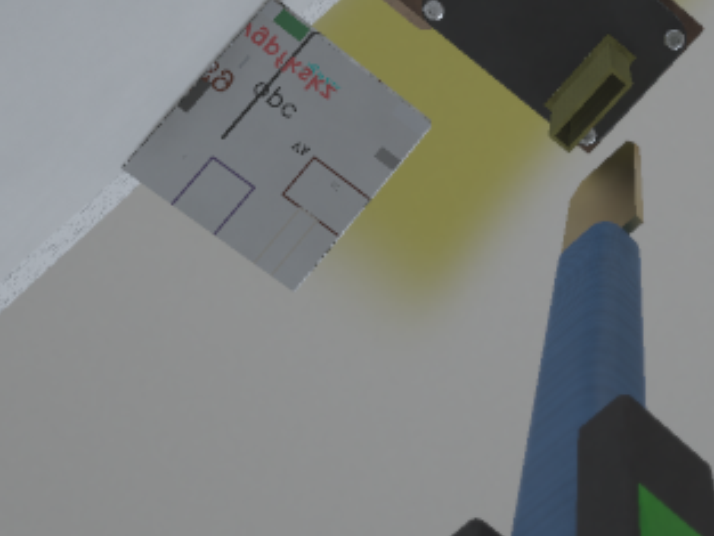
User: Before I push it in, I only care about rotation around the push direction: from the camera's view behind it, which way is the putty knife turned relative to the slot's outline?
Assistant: Clockwise

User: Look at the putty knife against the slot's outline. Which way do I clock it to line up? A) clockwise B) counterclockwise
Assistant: B

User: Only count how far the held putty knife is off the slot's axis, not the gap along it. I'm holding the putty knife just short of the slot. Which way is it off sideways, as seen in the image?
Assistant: Right.

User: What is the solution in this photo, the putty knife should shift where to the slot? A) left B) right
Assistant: A

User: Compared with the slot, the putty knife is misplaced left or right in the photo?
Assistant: Right

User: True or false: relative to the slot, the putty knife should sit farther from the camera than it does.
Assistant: False

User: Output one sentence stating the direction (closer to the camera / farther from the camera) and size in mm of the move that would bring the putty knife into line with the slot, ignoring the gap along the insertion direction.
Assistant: Move it 4.8 mm closer to the camera.

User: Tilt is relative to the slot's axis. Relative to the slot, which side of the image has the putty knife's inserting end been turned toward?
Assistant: Right
